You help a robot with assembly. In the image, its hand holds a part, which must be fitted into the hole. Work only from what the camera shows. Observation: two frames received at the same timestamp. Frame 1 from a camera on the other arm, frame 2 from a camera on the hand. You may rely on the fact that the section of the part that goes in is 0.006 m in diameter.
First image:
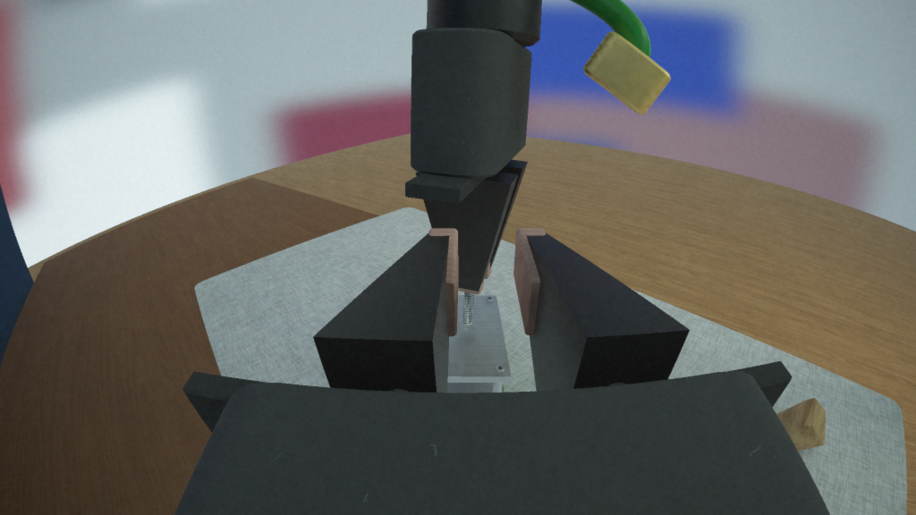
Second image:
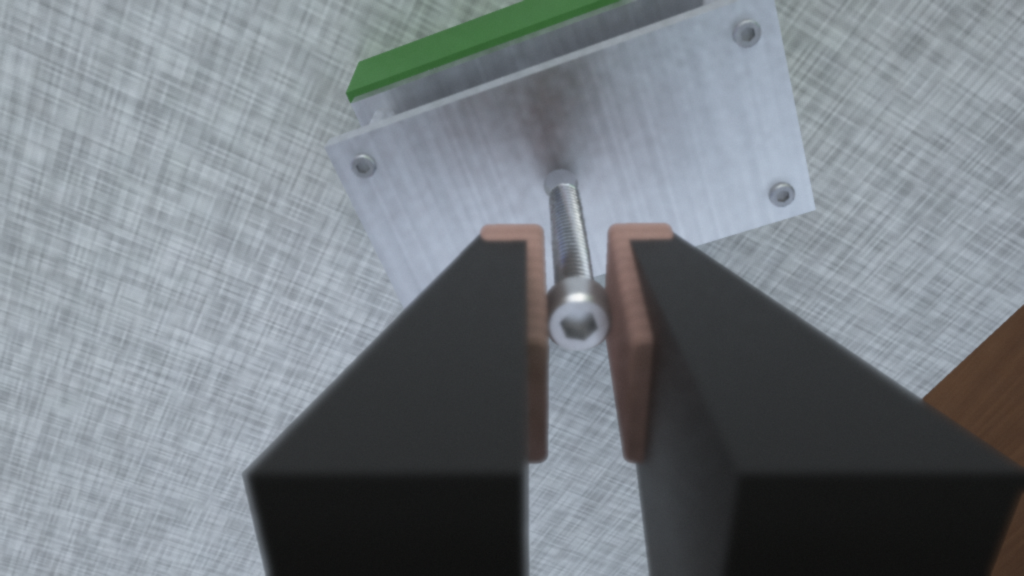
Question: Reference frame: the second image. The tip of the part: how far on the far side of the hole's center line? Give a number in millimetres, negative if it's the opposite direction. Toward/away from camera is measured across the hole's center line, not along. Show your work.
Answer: The second image: tip at [564, 197], hole at [560, 185]
The first image: tip at [467, 322], hole at [468, 327]
Let g be the gap along the axis, d the offset away from the second image's camera, and s the offset to the right in the second image
s ≈ 0.5 mm
In the second image it looks 2.3 mm out along the axis: 0.39 g + 0.92 d = 2.3
In the first image it looks 3.1 mm out along the axis: 0.79 g + 0.09 d - 0.6 s = 3.1
Solving: g = 4.2 mm, d = 0.7 mm
Answer: +0.7
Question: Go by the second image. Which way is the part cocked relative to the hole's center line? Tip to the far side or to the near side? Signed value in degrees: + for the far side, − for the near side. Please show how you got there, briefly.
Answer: If it were straight, the part would be seen about 24° from end-on
It's seen about 24° from end-on
Its rear end leans 24 - 24 = 0°
Answer: 0
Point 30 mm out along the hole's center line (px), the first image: [471, 287]
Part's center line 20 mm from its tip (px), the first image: [469, 295]
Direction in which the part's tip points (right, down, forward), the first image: [-0.02, 0.89, 0.45]
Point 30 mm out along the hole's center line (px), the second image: [567, 260]
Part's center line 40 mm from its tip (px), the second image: [577, 314]
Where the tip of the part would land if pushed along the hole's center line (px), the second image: [563, 188]
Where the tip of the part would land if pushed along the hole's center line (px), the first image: [467, 328]
